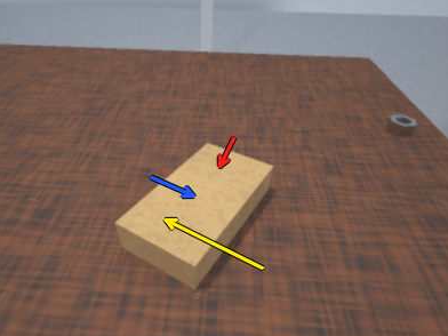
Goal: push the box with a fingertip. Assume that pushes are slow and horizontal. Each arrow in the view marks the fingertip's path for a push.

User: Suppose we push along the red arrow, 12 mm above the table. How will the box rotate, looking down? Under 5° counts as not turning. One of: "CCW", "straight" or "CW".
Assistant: straight
